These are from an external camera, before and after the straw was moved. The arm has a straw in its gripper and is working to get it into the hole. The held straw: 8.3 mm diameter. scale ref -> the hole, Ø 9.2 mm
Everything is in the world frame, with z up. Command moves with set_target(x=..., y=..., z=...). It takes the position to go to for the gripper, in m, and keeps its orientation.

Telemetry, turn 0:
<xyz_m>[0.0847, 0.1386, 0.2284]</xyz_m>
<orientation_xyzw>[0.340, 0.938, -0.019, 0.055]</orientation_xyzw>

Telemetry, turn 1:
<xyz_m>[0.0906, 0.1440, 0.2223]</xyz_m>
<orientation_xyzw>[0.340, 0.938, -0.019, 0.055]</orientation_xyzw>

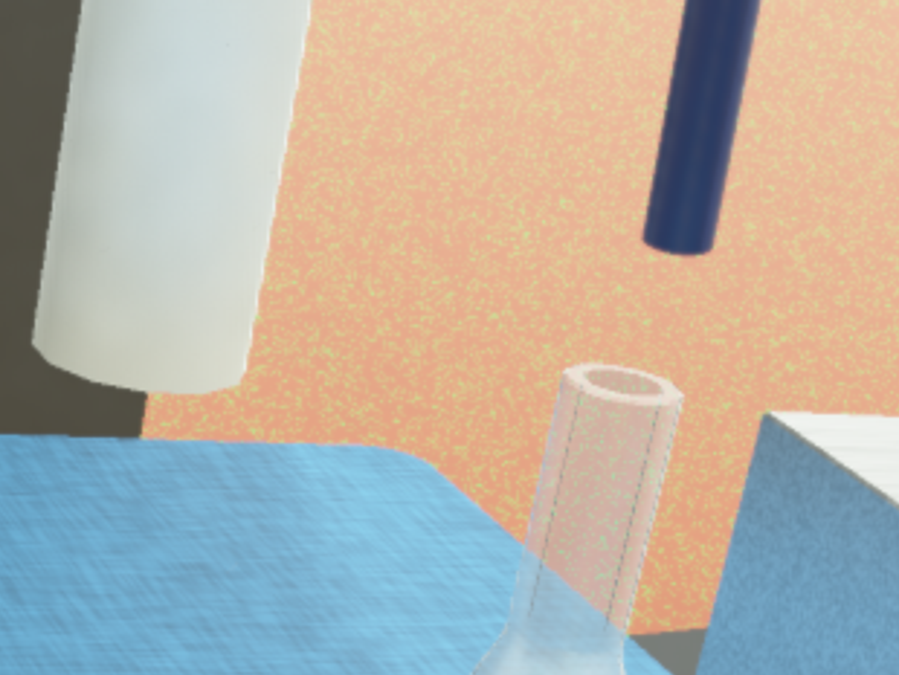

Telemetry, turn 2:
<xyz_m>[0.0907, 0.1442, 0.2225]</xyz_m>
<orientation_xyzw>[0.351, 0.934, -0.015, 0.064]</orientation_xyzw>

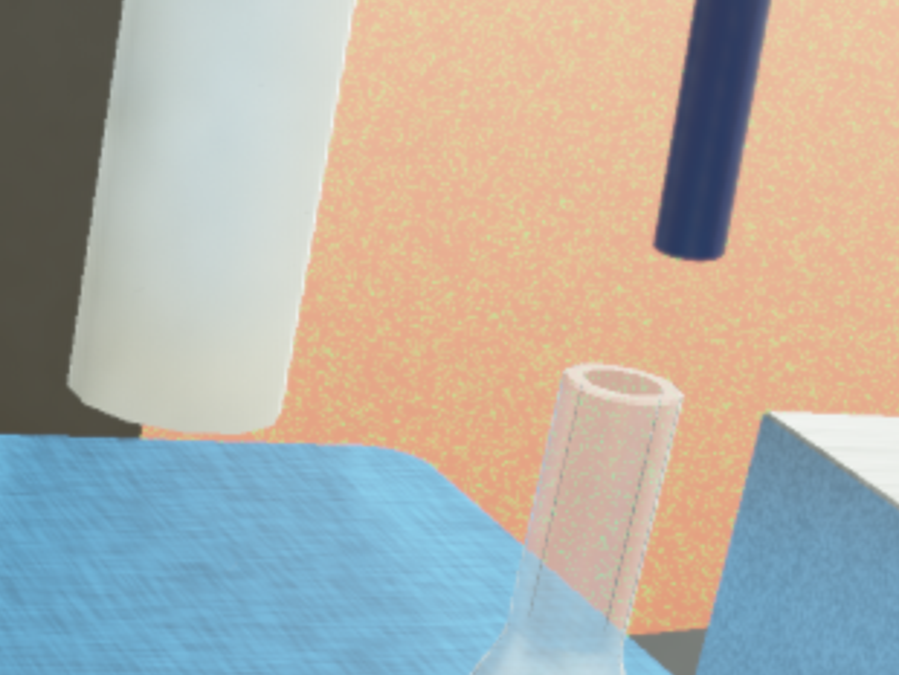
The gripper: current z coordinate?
0.2225 m
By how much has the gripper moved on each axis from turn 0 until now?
[0.0060, 0.0056, -0.0059]
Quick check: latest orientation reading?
[0.351, 0.934, -0.015, 0.064]
